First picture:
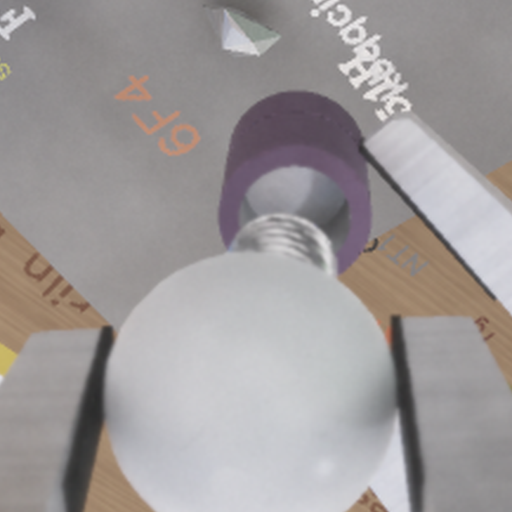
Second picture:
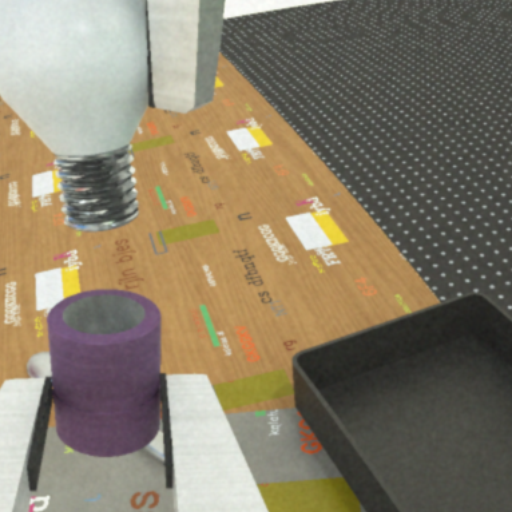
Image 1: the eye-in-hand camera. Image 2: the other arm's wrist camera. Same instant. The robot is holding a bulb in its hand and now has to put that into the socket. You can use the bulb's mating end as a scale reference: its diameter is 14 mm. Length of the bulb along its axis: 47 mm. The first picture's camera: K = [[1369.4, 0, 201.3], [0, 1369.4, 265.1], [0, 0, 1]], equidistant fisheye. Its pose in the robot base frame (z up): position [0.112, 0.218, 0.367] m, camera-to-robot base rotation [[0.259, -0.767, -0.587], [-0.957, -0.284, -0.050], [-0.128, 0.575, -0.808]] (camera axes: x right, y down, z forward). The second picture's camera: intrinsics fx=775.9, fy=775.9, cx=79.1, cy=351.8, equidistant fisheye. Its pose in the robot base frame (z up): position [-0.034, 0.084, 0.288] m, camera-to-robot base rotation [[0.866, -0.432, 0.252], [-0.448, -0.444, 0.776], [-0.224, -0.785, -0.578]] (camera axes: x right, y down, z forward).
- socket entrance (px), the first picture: x=295, y=219
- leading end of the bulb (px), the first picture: x=282, y=260
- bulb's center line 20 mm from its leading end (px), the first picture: x=264, y=341
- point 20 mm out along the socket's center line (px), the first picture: x=292, y=280
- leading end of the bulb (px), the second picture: x=102, y=218
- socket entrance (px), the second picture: x=103, y=313
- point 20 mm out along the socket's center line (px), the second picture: x=99, y=214
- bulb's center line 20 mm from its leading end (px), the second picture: x=86, y=110
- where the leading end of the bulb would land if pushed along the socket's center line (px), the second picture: x=105, y=307
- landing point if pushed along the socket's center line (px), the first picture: x=285, y=206

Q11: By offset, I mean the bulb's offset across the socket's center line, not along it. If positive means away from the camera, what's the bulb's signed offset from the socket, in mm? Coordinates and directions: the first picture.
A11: -1.9 mm

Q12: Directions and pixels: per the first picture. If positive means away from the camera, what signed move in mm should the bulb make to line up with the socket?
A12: +1.9 mm

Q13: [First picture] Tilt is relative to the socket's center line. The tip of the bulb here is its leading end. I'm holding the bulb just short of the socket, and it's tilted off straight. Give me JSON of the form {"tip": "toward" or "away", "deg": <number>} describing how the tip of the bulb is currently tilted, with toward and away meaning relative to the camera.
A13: {"tip": "toward", "deg": 3.1}

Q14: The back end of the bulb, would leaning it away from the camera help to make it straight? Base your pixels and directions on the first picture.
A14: No

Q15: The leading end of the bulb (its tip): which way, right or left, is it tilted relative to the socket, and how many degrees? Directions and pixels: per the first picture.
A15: Right, 4.6°

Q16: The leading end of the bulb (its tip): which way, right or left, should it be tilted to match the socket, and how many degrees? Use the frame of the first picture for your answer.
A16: Left, 4.6°

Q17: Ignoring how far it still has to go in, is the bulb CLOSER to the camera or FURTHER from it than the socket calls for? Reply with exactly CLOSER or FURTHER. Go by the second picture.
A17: FURTHER

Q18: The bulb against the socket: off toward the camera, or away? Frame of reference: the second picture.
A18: away
